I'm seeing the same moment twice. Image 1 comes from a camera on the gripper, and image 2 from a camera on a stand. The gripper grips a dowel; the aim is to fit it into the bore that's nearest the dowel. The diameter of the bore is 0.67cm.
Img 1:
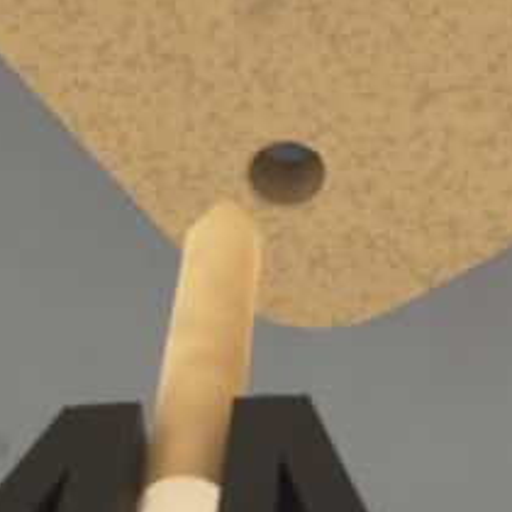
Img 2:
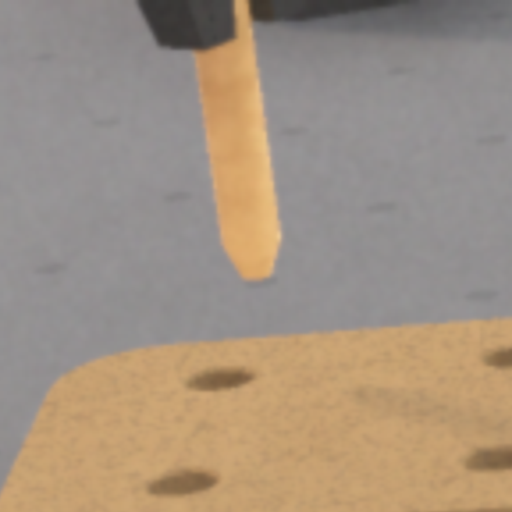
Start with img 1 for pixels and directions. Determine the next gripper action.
Move the dowel 4.4 mm right and 2.7 mm farther from the camera. Then guide it straight in.
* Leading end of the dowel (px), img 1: (228,216)
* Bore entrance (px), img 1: (286,176)
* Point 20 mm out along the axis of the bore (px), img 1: (271,333)
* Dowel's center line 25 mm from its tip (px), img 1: (192,451)
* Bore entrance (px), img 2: (219,378)
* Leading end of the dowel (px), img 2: (256,274)
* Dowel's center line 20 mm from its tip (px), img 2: (228,76)
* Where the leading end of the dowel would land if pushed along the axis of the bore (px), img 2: (270,369)
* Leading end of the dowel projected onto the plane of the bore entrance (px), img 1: (238,145)

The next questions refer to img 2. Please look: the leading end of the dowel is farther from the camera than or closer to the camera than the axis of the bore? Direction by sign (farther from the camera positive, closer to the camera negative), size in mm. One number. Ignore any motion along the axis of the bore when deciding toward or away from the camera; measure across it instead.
0.7

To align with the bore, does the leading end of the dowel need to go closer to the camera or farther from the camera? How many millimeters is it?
Closer, 0.7 mm
